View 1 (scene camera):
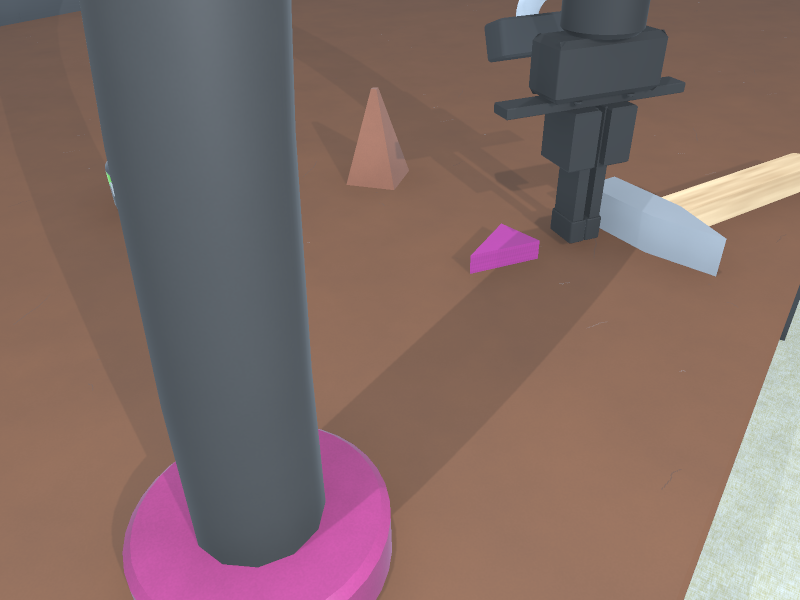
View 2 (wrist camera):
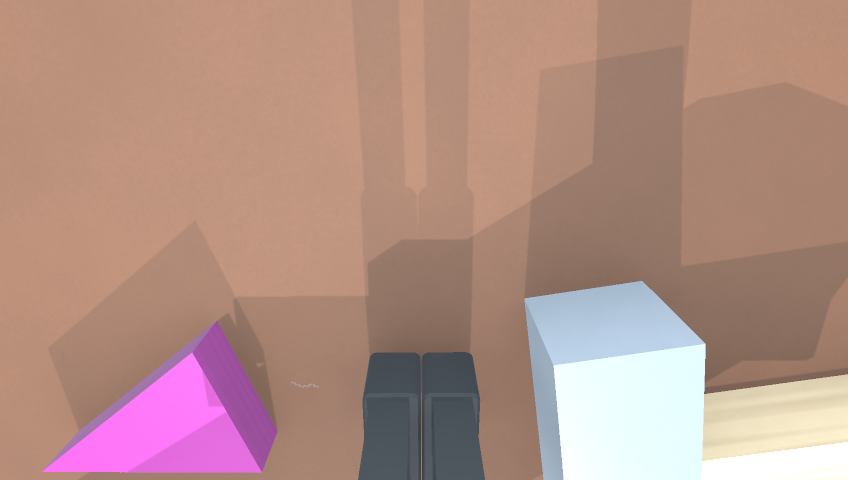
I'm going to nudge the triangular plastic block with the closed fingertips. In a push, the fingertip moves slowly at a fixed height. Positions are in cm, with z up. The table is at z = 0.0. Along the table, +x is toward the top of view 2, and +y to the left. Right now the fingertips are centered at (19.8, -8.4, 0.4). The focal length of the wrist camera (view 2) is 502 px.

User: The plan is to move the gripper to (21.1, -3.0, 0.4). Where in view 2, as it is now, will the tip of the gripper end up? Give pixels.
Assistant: (161, 346)

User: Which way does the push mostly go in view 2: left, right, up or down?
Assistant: left

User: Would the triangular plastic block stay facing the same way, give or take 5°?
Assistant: No.
